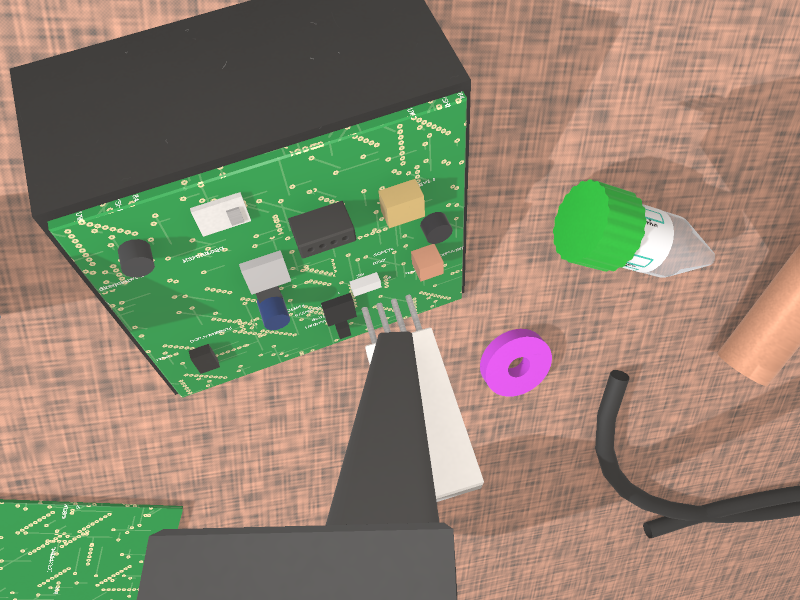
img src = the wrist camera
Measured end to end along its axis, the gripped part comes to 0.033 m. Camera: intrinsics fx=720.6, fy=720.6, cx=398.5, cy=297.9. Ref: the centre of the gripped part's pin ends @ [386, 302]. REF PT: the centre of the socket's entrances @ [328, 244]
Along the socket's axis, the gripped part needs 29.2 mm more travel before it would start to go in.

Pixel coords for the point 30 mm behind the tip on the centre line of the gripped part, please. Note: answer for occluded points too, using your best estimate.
[441, 474]
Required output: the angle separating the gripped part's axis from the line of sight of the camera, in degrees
66 degrees
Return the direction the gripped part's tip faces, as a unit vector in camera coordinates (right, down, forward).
[-0.28, -0.87, 0.41]
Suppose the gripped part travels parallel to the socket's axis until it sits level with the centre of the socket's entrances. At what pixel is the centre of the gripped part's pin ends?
[333, 179]
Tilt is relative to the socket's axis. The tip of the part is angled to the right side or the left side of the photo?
It is angled to the right side.
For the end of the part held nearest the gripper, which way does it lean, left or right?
left
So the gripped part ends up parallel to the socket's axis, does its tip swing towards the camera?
no
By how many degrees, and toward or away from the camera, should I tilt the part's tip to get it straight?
6 degrees, away from the camera.
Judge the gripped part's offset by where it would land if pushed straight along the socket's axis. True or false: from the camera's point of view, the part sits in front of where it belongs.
True
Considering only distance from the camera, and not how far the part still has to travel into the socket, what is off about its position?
It is too close to the camera
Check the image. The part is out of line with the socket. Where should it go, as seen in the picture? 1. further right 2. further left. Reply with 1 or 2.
2
